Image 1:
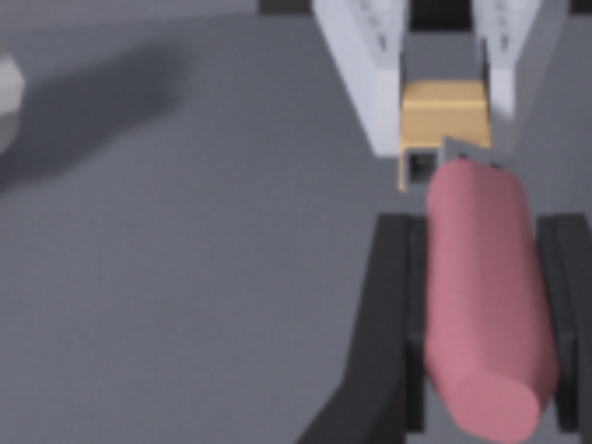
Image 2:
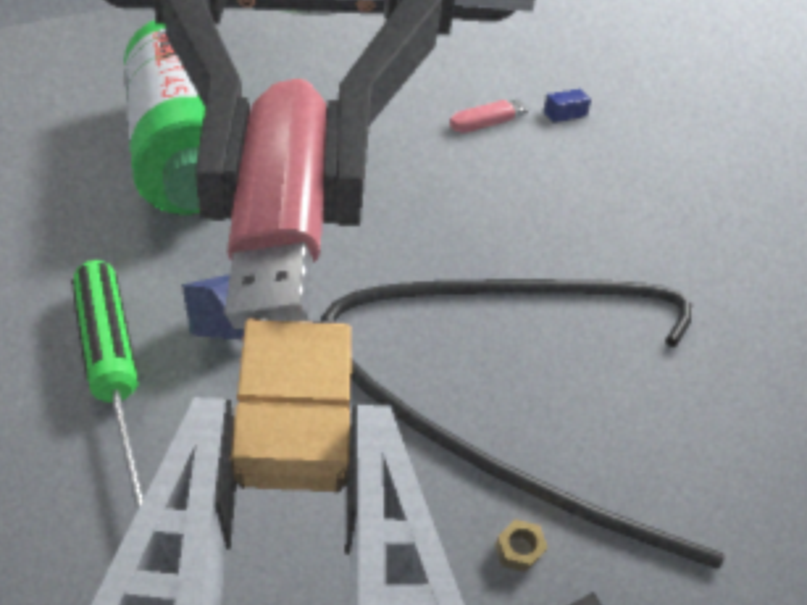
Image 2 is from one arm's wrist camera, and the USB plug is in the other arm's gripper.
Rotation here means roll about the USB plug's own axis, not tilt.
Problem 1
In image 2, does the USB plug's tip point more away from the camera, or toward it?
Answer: toward
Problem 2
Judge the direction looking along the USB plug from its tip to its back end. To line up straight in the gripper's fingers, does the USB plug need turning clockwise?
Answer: yes
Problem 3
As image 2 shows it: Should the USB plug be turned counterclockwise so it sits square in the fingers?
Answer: no
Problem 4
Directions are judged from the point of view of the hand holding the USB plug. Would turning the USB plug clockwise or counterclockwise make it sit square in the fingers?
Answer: counterclockwise
